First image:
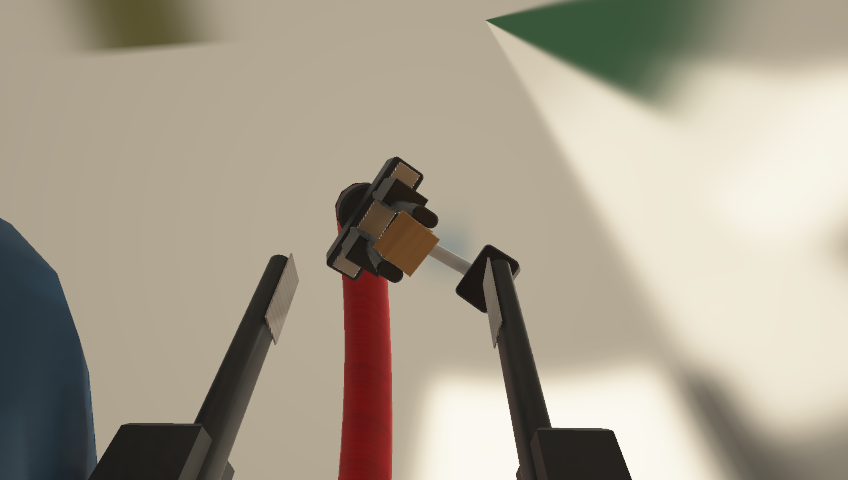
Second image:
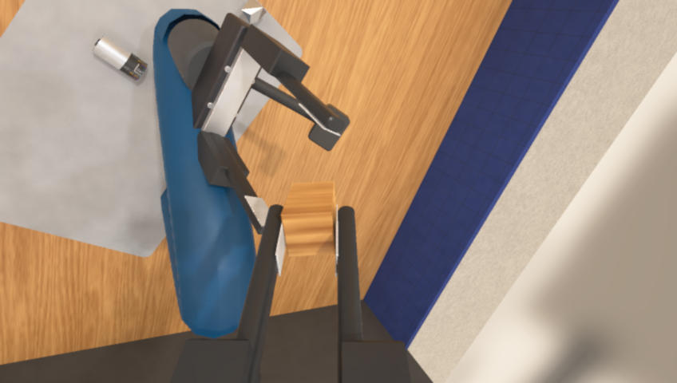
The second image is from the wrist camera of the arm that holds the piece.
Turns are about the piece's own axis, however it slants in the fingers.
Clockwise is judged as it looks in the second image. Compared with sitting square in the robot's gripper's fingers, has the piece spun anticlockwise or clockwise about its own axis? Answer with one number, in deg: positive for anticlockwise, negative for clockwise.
+5.9
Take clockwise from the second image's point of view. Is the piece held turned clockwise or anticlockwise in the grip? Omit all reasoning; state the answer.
anticlockwise
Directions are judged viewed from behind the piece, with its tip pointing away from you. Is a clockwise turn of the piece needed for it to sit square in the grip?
yes
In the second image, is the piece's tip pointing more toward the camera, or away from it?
away
